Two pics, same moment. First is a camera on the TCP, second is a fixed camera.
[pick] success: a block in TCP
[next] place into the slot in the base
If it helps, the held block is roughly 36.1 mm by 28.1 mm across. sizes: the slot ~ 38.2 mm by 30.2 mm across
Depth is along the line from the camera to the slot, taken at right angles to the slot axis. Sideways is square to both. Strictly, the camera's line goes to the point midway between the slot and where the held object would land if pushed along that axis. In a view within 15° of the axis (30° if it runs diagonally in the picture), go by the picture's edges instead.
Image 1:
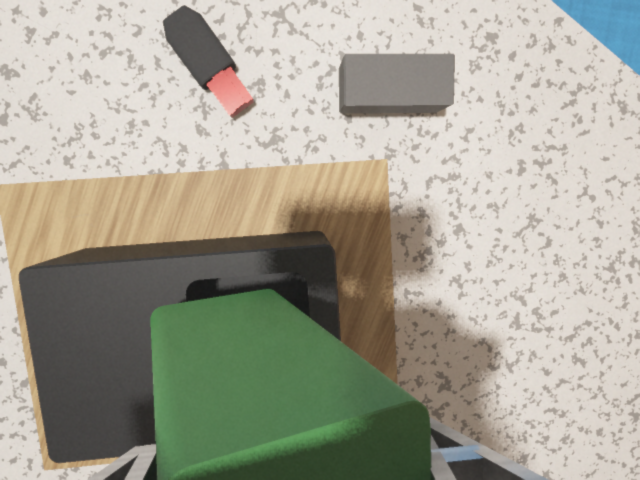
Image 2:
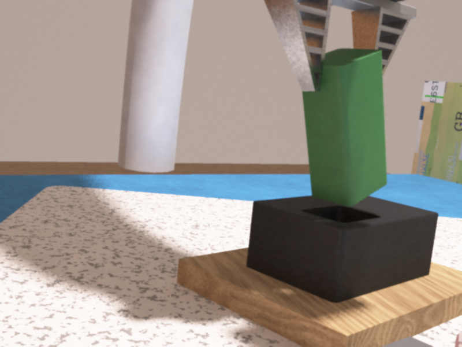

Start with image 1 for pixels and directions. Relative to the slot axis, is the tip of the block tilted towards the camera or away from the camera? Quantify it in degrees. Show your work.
Tip at (221, 344)
50 mm back along its center line: (267, 434)
If it were straight, that would be at (175, 452)
The difference has a component of 34.8 px towards the camera
At about 5.31 px/mm, that's 34.8 / 5.31 = 6.6 mm
Its back end leans asin(6.6 / 50) = 8° that way, so its tip points away from the camera
Answer: 8 degrees away
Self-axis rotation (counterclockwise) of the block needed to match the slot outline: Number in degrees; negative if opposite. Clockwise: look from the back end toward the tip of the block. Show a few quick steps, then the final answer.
Across its tip, its midline runs from (155, 357) to (281, 332)
Matched to the slot, that would run from (155, 357) to (281, 332)
So it's rolled about 0°
Answer: 0
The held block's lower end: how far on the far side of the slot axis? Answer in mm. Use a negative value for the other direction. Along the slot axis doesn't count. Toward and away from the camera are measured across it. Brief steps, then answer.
Image 1: tip at (221, 344), slot at (250, 322)
Image 2: tip at (349, 189), slot at (341, 213)
Let g be the gap along the axis, d the offset away from image 1's camera, and s the offset to the right in image 1
s ≈ -5.8 mm
In image 1 it looks 8.0 mm out along the axis: 0.33 g + 0.94 d + 0.06 s = 8.0
In image 2 it looks 13.8 mm out along the axis: 0.98 g + 0.17 d - 0.1 s = 13.8
Solving: g = 12.7 mm, d = 4.4 mm
Answer: 4.4
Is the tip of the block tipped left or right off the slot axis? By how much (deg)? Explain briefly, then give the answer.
Tip at (221, 344)
50 mm back along its center line: (267, 434)
If it were straight, that would be at (175, 452)
The difference has a component of 80.9 px right
At about 5.65 px/mm, that's 80.9 / 5.65 = 14.3 mm
Its back end leans asin(14.3 / 50) = 17° that way, so its tip points left
Answer: 17 degrees left
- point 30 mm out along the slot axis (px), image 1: (238, 361)
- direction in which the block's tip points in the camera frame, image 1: [-0.38, -0.10, 0.92]
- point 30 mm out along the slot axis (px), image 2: (348, 159)
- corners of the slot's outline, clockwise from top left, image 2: (297, 210), (339, 205), (384, 217), (343, 223)
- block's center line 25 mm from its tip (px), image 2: (346, 147)
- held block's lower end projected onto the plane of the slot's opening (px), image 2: (346, 211)
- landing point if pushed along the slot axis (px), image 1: (228, 329)
